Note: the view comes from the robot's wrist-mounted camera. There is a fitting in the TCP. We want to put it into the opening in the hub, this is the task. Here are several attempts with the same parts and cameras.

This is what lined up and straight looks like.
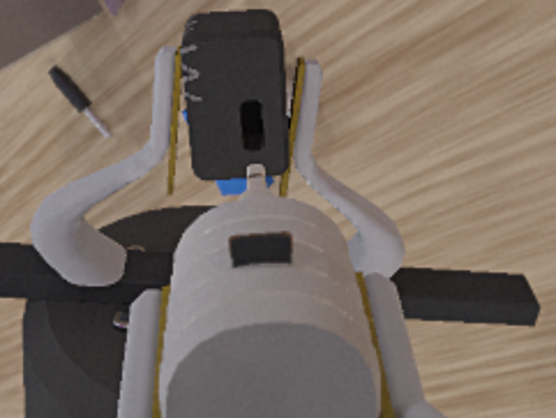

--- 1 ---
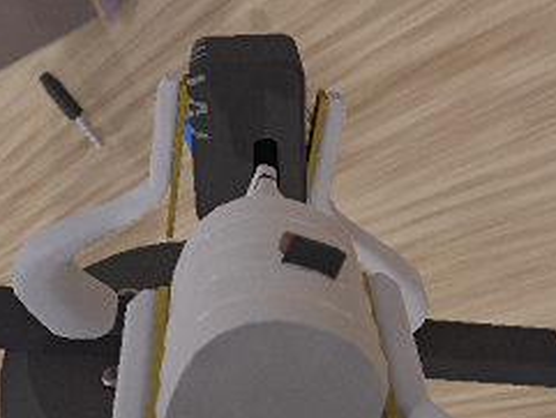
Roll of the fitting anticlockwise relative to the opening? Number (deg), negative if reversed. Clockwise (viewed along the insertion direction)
-24

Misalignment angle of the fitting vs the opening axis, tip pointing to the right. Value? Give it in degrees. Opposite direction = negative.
0

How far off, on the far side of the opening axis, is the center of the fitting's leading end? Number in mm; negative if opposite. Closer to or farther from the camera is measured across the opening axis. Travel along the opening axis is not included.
0

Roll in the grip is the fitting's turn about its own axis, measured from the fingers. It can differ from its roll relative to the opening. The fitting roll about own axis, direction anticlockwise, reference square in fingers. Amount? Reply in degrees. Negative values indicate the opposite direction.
-25
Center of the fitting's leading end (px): [257, 184]
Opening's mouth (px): [266, 168]
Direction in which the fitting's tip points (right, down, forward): [-0.06, -0.37, 0.93]

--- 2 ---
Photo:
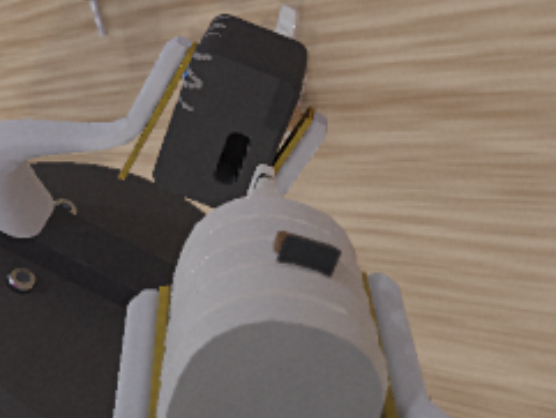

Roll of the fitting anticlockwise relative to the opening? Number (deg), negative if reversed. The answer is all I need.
+1

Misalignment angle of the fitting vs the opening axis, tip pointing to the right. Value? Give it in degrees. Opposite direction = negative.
-7

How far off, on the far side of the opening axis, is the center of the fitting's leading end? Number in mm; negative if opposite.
-2

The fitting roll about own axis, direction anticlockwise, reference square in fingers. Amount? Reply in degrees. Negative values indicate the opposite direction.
-22
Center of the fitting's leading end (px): [257, 184]
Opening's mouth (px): [232, 159]
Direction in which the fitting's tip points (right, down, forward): [-0.06, -0.37, 0.93]

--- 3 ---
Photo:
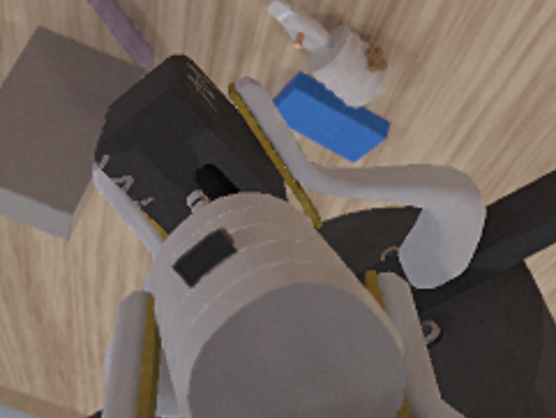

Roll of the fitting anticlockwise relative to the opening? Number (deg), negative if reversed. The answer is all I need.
-4

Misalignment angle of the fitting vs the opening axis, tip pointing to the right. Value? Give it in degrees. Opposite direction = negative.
-10

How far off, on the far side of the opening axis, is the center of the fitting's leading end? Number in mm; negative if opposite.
+3

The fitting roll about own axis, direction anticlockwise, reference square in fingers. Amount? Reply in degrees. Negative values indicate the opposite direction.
+33
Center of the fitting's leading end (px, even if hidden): [206, 209]
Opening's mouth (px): [221, 190]
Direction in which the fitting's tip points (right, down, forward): [-0.26, -0.25, 0.93]

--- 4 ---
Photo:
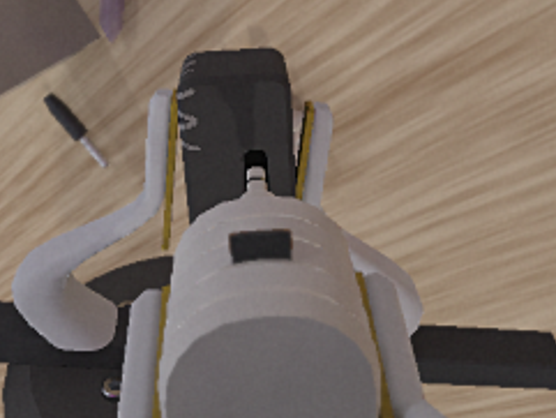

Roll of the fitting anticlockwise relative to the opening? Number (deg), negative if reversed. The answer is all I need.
0

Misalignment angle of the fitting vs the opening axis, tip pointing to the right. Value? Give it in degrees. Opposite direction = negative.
0

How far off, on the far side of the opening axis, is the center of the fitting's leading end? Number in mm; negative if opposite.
-2

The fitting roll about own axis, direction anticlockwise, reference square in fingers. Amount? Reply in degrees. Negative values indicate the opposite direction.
0
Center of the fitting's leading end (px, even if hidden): [256, 187]
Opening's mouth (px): [256, 178]
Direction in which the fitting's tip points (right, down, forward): [-0.06, -0.35, 0.93]

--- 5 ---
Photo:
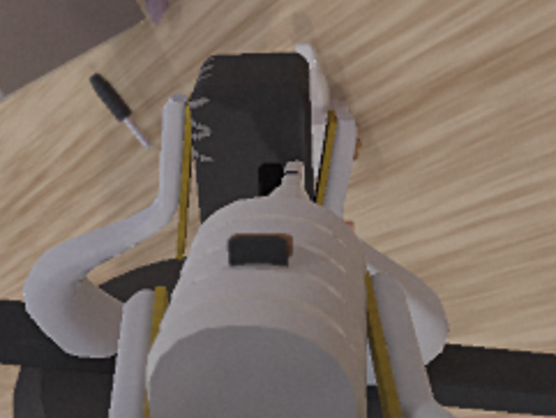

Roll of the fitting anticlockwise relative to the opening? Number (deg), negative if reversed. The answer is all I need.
0

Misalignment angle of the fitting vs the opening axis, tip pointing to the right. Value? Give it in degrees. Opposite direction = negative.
+4

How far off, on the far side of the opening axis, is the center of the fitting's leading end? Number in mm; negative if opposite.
-2

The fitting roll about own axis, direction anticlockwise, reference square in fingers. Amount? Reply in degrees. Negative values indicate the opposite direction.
0
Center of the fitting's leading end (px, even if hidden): [297, 180]
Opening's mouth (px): [272, 192]
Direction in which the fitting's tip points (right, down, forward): [0.09, -0.39, 0.92]

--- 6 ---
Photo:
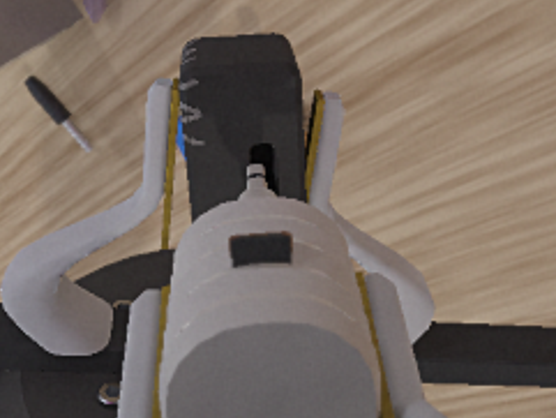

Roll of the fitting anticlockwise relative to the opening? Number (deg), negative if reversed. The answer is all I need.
0

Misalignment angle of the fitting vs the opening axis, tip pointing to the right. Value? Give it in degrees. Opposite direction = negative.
+1

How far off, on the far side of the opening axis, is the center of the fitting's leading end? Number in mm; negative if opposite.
+1

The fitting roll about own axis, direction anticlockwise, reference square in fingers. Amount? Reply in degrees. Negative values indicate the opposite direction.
0
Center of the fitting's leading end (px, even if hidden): [256, 184]
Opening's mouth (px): [263, 173]
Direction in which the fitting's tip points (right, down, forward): [-0.06, -0.37, 0.93]

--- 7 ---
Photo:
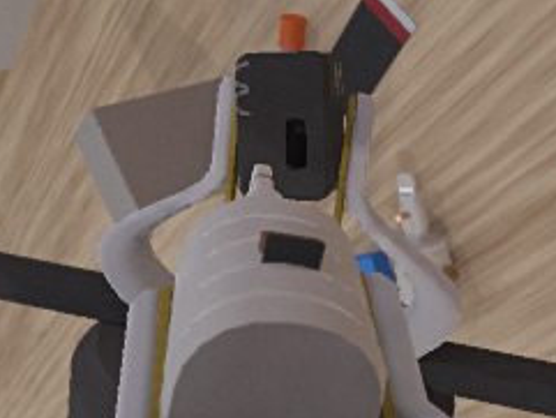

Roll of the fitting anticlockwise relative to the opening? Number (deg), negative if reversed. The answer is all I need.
-15

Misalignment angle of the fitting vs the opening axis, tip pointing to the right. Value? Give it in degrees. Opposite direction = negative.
-16

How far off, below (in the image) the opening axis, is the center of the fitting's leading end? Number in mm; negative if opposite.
+3

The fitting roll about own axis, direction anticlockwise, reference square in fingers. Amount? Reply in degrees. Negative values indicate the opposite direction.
-15
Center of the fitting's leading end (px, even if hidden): [257, 184]
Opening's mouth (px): [296, 144]
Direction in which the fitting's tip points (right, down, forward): [-0.06, -0.37, 0.93]
